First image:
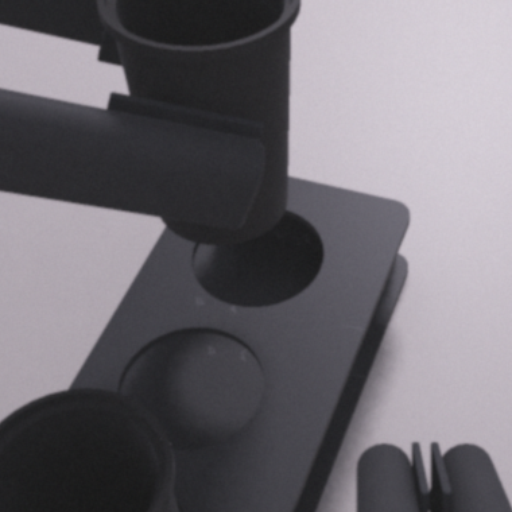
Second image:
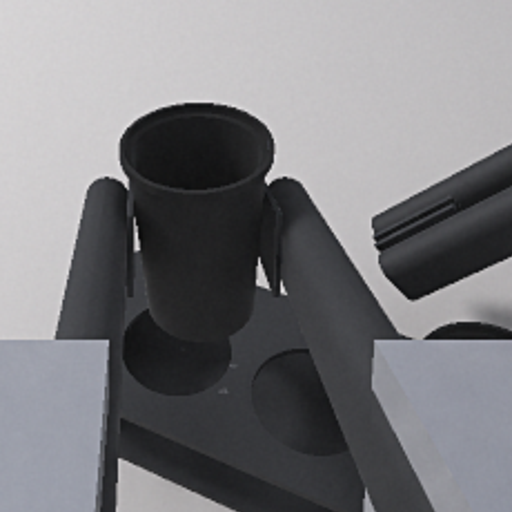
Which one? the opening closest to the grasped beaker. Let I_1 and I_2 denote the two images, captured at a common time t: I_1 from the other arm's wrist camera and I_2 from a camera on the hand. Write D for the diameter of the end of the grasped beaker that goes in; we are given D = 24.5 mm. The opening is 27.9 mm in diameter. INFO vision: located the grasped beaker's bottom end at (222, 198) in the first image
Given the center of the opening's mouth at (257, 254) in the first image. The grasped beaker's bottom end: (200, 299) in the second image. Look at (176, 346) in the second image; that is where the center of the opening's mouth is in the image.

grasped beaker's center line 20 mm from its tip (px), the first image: (213, 113)
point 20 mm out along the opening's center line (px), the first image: (247, 187)
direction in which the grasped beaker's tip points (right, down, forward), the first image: [-0.02, 0.64, 0.77]
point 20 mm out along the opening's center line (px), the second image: (177, 292)
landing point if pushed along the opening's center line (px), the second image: (198, 362)
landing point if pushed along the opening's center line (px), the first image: (237, 276)
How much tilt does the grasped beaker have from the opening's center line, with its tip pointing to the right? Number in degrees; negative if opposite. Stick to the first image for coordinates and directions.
-3.1
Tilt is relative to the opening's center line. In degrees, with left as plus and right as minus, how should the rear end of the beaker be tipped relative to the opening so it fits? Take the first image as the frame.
+3.1°
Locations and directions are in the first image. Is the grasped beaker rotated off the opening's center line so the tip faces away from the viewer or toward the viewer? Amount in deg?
2.6° toward
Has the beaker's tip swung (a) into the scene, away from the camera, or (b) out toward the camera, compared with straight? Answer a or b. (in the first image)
b
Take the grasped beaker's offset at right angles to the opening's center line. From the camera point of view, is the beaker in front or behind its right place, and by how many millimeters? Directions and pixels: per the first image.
In front, 4.8 mm
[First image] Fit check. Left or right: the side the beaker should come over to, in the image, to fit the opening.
Right
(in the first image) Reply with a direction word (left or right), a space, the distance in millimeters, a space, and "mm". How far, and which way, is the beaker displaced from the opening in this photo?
left 5.0 mm
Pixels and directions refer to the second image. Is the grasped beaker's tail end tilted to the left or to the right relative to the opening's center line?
left
